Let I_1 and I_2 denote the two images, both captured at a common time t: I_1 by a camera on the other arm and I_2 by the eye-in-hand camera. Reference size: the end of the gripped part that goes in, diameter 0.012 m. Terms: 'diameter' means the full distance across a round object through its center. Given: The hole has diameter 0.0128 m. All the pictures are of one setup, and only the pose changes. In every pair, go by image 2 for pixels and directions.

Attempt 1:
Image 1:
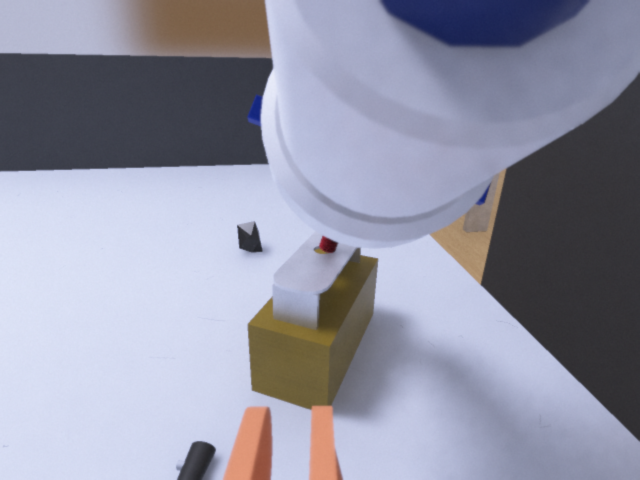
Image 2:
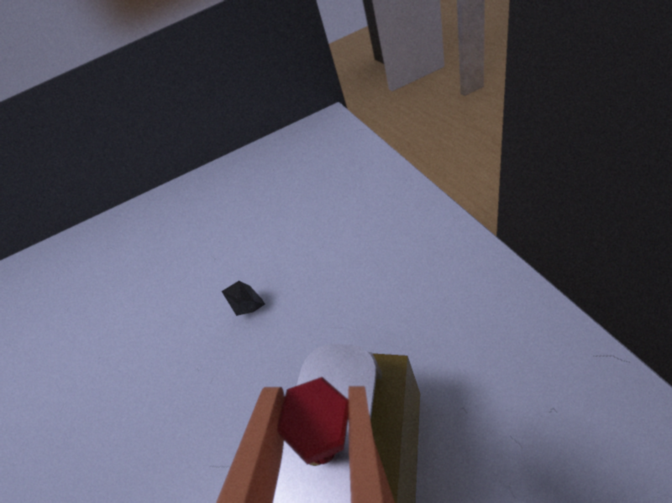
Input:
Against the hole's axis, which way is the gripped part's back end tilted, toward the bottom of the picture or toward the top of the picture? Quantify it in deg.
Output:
down, 3.5°
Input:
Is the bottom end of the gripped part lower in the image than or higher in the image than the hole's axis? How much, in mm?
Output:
lower, 0.6 mm
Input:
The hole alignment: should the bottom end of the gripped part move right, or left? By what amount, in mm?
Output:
left, 2.9 mm
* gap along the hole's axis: 1.7 mm

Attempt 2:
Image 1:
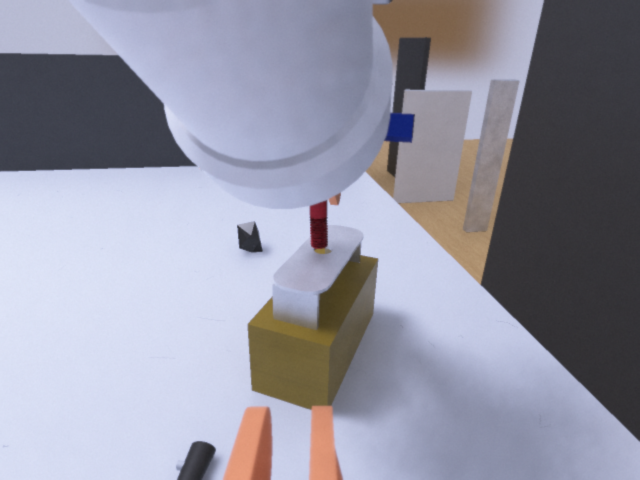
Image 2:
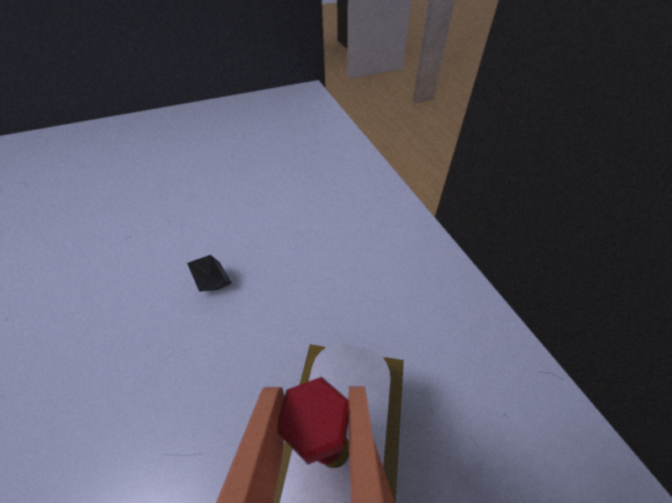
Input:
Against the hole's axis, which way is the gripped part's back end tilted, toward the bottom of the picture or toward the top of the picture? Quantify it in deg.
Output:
up, 0.1°
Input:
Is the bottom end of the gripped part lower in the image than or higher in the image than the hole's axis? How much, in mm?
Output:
higher, 0.1 mm
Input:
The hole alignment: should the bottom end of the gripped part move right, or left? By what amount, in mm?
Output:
right, 2.6 mm
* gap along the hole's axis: 2.8 mm

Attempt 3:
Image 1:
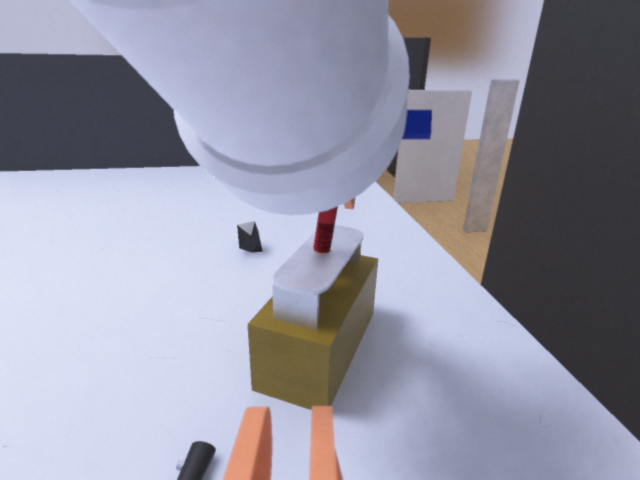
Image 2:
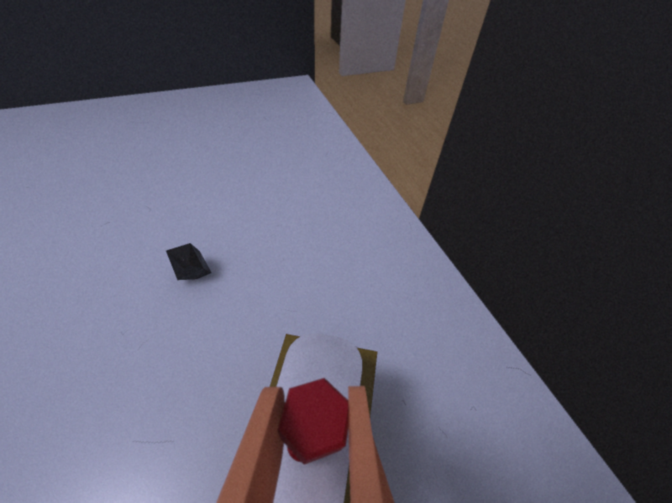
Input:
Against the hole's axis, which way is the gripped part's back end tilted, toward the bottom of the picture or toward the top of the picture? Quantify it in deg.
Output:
down, 0.7°
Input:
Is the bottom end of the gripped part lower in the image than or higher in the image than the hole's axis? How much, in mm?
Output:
lower, 4.4 mm
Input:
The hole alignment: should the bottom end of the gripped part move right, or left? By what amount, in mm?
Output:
right, 0.2 mm
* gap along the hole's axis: 2.4 mm

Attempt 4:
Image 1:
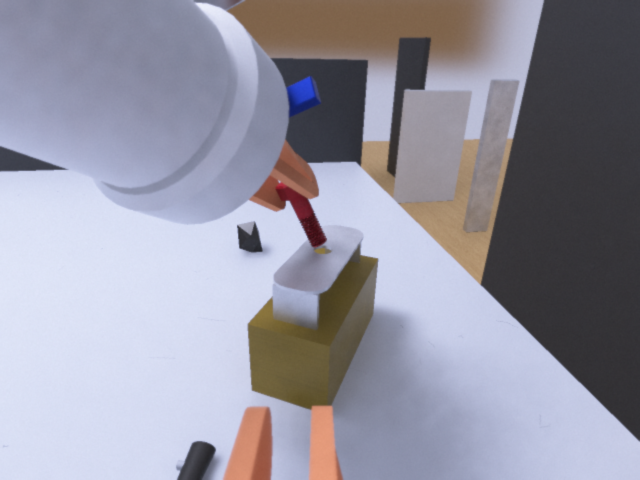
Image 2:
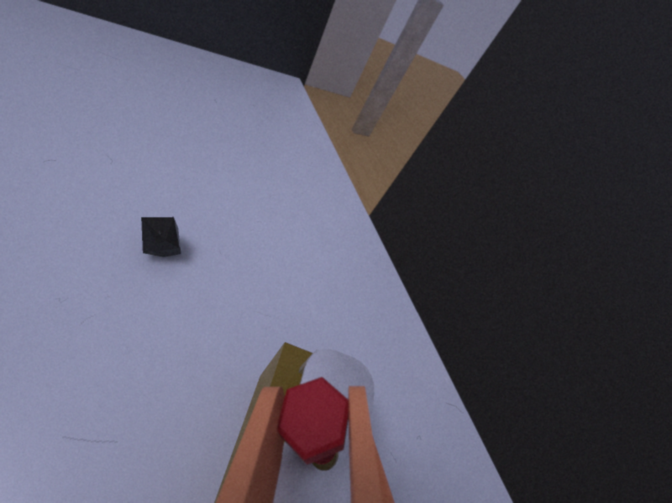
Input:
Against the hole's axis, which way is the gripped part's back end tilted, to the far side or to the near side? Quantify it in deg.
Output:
near side, 23.4°
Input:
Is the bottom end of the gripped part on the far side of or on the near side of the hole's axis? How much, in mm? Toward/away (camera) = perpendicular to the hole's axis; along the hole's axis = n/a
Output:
near side, 2.2 mm
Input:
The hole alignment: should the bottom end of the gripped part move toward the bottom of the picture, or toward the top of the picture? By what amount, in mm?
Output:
down, 1.8 mm
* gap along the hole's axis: 4.4 mm

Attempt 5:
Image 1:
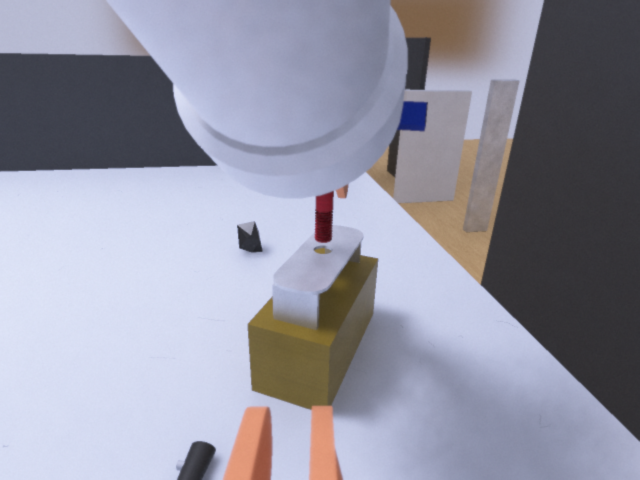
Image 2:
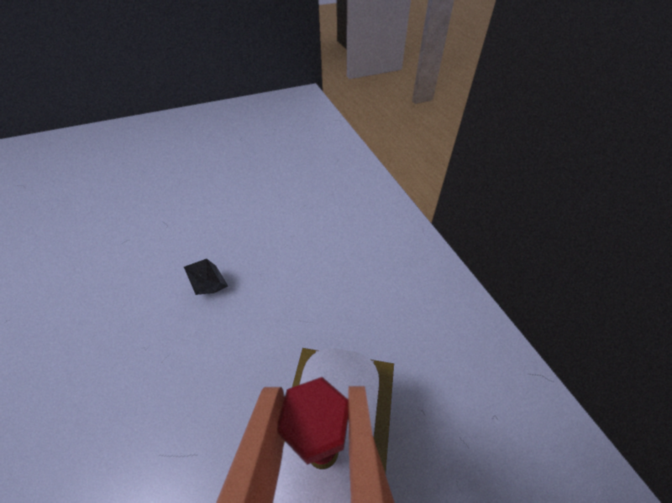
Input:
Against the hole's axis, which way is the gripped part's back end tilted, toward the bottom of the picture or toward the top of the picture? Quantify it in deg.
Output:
0.0°
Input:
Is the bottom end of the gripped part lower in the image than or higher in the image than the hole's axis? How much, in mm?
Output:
0.0 mm
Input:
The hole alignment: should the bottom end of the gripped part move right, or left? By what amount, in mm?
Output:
0.0 mm
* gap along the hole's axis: 7.7 mm
